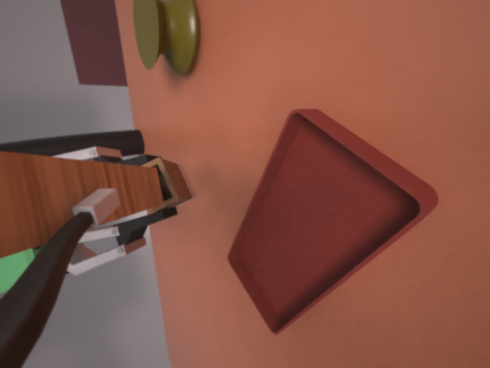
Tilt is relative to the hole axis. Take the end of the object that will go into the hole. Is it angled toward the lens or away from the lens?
Away from the lens
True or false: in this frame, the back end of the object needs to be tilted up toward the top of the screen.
True
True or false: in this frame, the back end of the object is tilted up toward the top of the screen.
False
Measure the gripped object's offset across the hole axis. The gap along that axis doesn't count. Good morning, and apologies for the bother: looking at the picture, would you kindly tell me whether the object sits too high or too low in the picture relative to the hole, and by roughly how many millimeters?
Too low, by 1.9 mm
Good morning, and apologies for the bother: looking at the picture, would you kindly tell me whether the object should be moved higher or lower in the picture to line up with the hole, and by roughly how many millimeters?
Higher, by 1.9 mm
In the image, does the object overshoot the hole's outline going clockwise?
Yes.
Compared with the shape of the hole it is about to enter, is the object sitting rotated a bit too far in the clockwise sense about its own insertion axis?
Yes
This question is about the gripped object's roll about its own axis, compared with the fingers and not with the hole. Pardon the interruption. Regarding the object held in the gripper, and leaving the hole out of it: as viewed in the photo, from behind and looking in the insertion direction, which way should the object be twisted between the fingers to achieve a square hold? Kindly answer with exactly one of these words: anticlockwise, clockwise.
clockwise
